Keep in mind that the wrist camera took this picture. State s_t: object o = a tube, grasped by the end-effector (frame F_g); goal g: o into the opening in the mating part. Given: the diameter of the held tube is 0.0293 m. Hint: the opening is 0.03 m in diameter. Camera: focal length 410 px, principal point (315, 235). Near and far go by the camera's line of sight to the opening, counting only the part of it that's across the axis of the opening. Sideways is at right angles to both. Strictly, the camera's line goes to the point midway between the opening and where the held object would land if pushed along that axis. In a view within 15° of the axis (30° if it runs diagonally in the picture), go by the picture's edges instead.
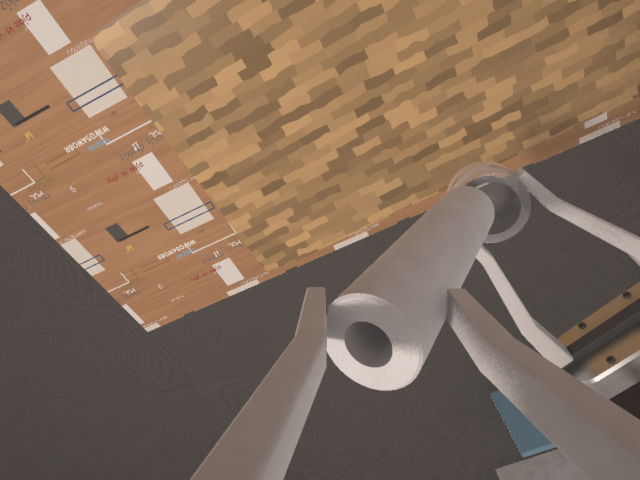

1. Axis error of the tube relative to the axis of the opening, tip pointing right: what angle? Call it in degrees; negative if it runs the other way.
+15
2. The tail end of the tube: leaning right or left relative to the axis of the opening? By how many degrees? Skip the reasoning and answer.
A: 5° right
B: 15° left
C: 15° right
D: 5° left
B
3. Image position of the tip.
(465, 213)
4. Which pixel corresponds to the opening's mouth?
(491, 208)
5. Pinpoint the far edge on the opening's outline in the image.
(503, 231)
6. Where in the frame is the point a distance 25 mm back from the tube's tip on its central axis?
(455, 226)
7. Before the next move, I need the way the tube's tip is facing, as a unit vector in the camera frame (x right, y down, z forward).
[0.49, -0.31, 0.82]
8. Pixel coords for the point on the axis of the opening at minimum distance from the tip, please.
(495, 214)
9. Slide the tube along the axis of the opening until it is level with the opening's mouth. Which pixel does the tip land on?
(462, 207)
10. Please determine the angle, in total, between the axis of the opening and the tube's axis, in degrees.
16
